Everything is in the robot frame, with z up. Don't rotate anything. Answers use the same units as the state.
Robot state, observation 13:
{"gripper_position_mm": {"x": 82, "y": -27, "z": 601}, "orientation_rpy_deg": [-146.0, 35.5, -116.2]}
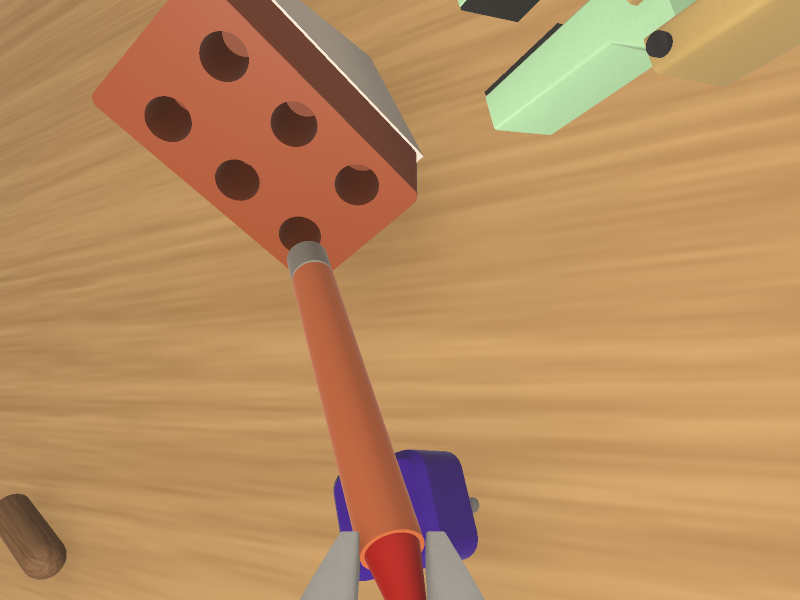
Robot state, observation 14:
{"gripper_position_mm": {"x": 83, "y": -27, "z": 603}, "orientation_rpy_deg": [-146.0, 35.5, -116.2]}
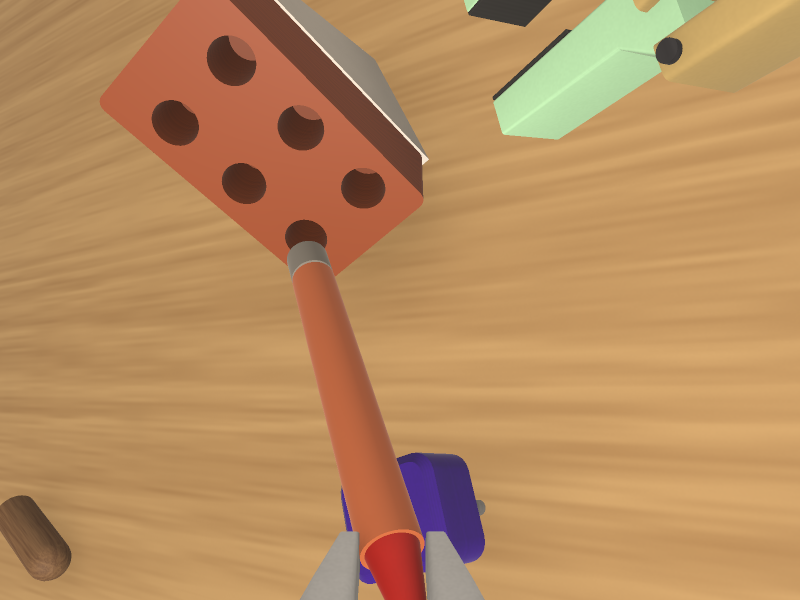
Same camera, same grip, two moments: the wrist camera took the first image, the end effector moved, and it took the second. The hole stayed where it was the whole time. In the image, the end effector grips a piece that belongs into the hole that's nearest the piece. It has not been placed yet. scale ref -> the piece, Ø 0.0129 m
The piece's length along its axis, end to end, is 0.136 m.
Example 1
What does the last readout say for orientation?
[-146.0, 35.5, -116.2]
